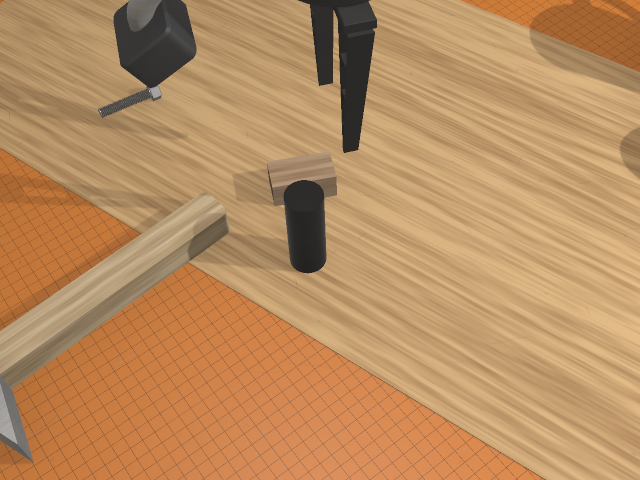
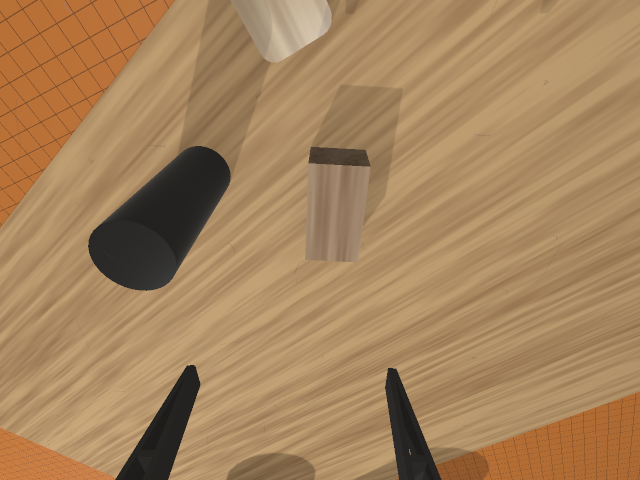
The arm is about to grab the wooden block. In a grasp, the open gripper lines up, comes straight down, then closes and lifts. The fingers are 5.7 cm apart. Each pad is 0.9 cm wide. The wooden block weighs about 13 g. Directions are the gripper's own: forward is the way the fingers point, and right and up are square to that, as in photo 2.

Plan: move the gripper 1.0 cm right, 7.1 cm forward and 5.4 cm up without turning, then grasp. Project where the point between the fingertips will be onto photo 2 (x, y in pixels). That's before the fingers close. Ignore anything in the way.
(326, 132)

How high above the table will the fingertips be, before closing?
1.0 cm

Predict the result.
The fingers miss it, and close on air.
